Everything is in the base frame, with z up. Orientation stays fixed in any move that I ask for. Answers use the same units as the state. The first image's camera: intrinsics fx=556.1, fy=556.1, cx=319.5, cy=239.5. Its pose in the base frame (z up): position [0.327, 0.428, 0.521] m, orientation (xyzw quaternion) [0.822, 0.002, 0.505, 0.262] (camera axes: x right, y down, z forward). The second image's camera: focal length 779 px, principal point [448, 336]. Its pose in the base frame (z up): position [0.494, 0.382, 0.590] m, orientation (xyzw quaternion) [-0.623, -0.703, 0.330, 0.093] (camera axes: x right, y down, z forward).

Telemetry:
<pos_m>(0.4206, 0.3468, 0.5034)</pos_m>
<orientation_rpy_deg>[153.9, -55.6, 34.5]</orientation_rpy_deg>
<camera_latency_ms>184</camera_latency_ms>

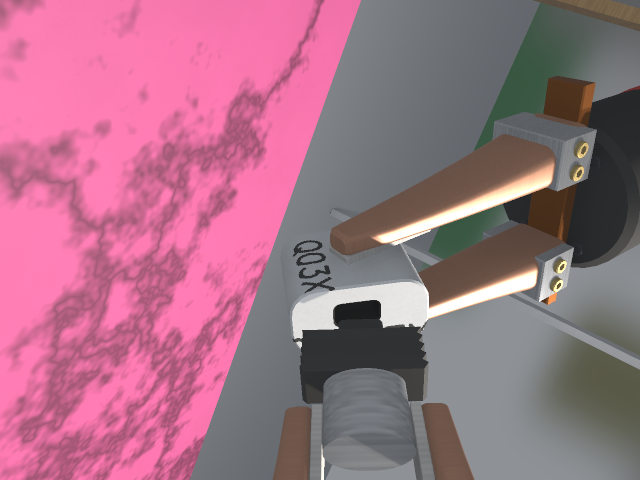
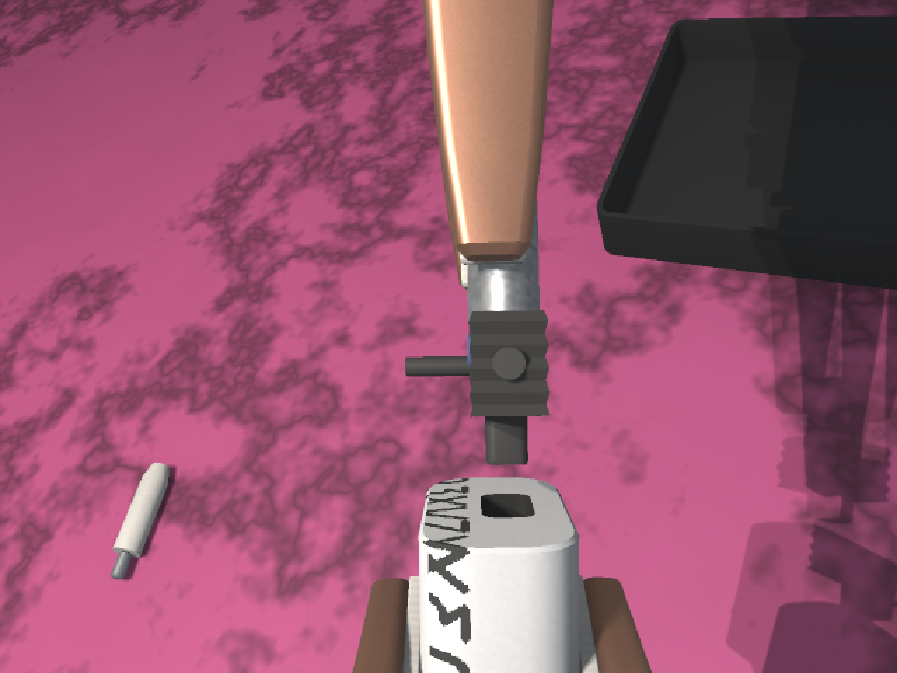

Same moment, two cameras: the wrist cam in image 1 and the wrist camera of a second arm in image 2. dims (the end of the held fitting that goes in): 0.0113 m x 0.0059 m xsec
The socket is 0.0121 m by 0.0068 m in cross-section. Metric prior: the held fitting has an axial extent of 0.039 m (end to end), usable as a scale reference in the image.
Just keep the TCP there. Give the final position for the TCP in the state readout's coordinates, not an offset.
(0.4206, 0.3468, 0.5034)

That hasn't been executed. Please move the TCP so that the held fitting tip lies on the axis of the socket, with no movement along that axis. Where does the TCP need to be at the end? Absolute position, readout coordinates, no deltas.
(0.4208, 0.3469, 0.5037)
